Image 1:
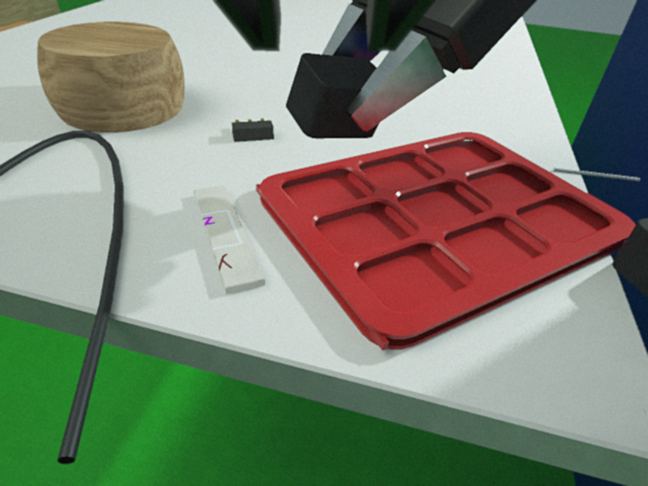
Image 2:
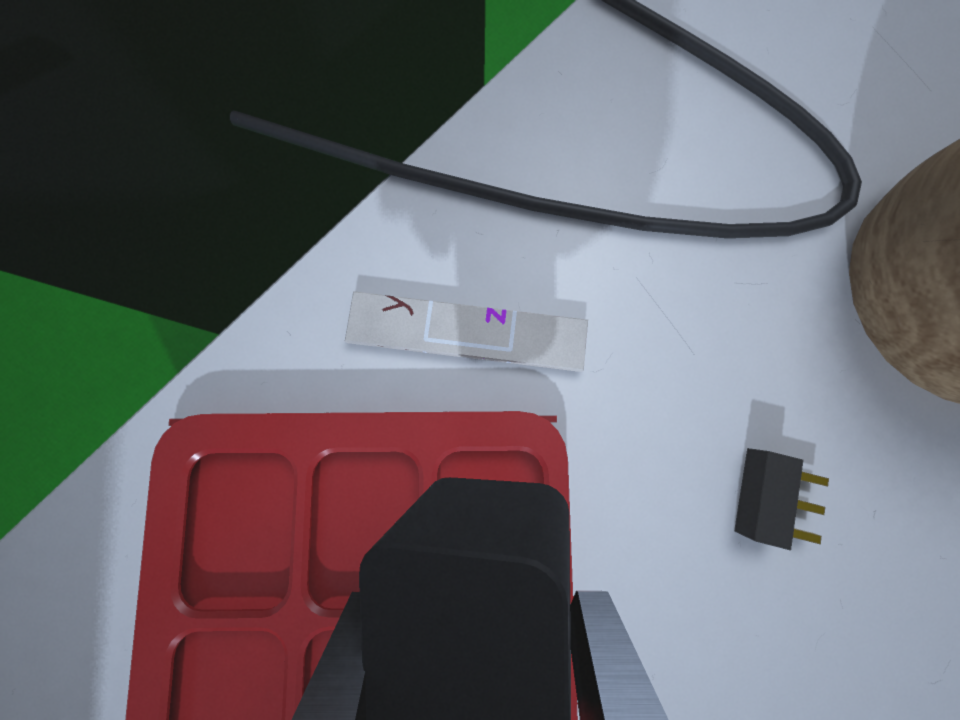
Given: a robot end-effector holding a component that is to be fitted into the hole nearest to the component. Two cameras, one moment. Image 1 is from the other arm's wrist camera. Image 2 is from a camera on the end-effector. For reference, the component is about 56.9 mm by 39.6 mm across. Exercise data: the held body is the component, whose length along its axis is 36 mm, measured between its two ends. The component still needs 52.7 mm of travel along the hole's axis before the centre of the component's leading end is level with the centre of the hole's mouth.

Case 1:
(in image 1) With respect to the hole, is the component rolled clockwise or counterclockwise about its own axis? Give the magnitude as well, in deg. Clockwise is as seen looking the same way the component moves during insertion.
0 degrees
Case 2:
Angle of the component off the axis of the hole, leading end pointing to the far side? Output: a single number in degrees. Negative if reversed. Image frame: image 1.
6
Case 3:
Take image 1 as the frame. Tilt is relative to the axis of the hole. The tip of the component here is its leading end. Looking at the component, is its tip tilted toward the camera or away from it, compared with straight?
away
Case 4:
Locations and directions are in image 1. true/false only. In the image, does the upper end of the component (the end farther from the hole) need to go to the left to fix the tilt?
true
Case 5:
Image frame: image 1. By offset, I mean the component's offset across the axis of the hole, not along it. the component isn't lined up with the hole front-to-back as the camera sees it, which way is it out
forward, toward the camera
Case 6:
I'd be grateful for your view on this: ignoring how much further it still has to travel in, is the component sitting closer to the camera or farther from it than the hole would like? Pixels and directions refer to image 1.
closer
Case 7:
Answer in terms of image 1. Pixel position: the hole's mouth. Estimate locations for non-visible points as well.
(327, 186)
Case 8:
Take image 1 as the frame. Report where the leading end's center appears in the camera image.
(330, 120)
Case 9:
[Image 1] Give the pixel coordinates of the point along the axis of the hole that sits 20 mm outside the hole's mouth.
(328, 163)
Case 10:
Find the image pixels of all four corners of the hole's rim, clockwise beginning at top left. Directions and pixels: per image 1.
(276, 181), (346, 164), (378, 192), (304, 212)
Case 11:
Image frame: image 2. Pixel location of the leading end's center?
(496, 580)
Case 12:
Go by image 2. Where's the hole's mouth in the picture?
(490, 528)
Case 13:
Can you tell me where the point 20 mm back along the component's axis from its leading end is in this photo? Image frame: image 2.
(479, 635)
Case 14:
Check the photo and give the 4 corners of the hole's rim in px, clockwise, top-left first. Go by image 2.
(436, 451), (543, 450), (548, 610), (435, 611)
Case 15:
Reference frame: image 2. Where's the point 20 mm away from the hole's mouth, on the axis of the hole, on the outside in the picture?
(492, 545)
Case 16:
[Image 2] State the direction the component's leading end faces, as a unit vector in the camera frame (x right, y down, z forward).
[0.23, -0.06, 0.97]
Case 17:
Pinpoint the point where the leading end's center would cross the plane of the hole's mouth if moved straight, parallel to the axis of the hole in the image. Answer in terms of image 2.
(490, 524)
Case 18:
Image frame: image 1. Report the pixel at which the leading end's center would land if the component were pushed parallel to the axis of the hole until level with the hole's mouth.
(325, 187)
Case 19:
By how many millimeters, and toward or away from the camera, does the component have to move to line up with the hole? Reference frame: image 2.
1.7 mm away from the camera.
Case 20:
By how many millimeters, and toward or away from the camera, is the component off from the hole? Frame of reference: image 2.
1.7 mm toward the camera.
